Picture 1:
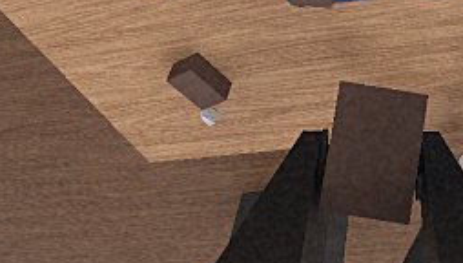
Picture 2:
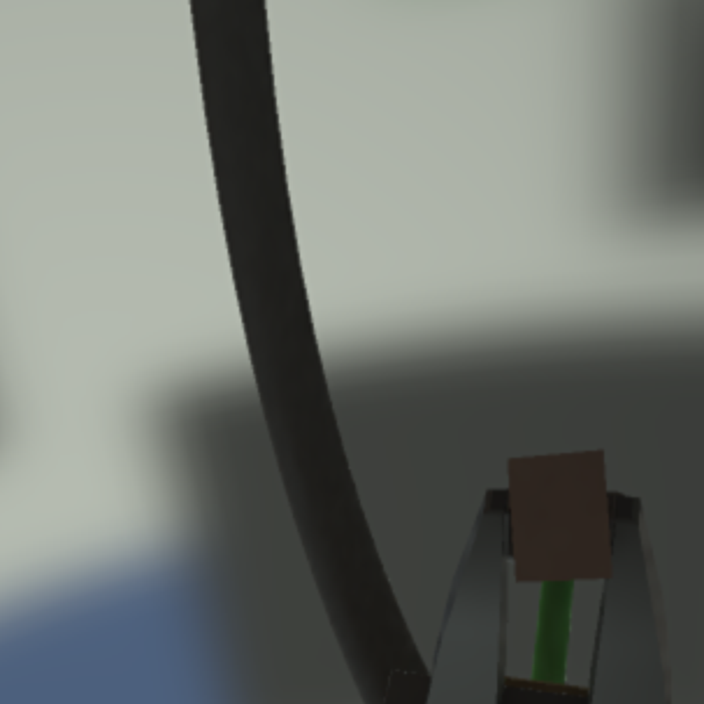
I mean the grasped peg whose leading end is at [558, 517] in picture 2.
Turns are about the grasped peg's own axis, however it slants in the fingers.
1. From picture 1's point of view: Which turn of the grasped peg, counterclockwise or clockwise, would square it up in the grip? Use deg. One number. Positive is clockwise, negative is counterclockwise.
-9
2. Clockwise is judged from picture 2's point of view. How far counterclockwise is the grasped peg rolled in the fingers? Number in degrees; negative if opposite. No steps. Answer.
9
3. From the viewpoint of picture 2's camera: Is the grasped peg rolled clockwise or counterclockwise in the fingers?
Counterclockwise
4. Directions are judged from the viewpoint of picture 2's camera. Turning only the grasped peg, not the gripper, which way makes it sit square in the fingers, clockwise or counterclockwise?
Clockwise
